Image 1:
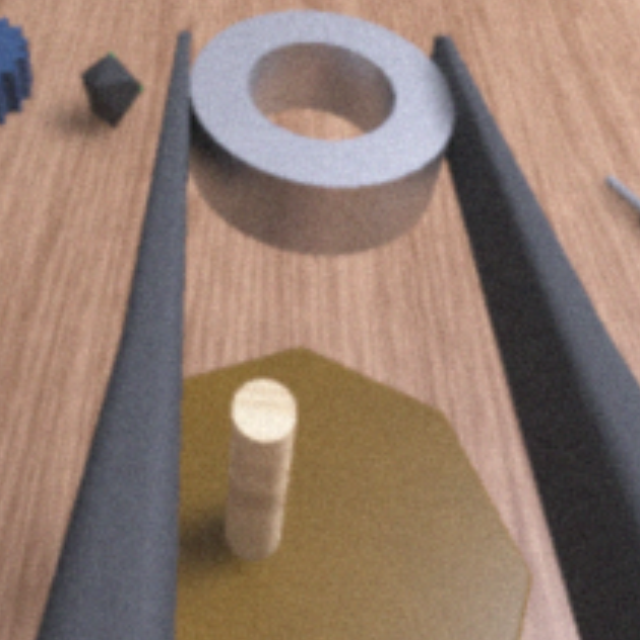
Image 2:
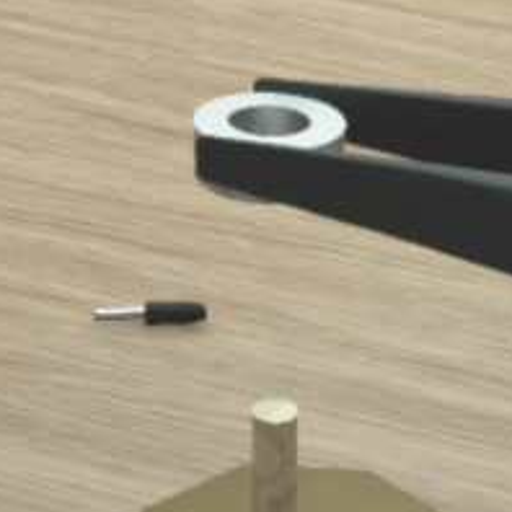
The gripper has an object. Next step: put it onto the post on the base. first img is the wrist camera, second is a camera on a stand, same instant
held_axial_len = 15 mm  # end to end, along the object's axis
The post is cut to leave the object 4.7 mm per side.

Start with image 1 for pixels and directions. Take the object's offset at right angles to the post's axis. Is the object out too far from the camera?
Yes
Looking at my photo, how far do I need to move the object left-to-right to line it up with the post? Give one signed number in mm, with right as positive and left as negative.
-3 mm
